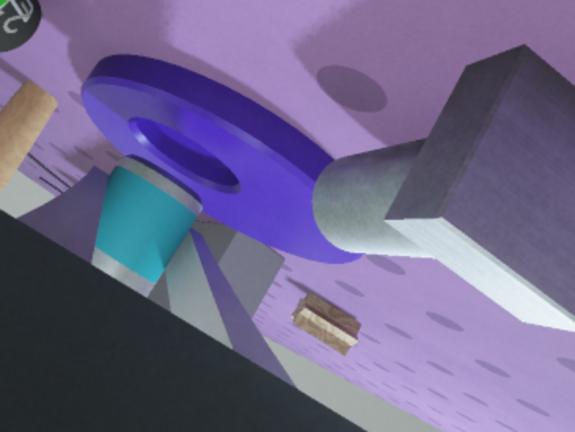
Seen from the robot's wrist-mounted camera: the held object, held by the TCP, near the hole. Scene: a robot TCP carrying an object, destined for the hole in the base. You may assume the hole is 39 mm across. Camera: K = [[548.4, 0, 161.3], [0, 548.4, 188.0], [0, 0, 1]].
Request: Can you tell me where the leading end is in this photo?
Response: (165, 177)
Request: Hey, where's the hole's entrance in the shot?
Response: (183, 157)
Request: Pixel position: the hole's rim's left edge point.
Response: (133, 125)
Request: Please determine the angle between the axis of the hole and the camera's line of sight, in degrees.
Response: 75
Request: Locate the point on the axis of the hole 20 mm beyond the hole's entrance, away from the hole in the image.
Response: (150, 208)
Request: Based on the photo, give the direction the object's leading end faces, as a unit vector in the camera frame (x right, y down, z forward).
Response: [0.54, -0.84, 0.11]
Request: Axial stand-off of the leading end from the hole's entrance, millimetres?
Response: 10.3 mm
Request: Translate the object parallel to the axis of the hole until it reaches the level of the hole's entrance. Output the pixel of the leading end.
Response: (182, 150)
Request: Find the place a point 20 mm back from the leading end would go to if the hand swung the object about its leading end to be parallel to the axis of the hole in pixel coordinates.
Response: (130, 231)
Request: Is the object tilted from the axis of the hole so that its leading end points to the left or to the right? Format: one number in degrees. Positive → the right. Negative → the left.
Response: 0
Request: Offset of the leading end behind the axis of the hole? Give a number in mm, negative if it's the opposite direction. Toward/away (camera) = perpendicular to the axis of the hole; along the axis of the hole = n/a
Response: -6.7
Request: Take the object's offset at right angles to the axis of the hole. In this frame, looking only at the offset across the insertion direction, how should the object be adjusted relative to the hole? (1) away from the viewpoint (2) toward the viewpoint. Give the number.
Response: 1
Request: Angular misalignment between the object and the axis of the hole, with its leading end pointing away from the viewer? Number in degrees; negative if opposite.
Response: -5
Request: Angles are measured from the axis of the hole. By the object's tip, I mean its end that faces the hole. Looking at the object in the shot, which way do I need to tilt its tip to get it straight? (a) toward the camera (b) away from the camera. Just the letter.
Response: b
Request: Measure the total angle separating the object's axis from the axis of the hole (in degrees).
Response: 5
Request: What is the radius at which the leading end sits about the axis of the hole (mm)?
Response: 6.8
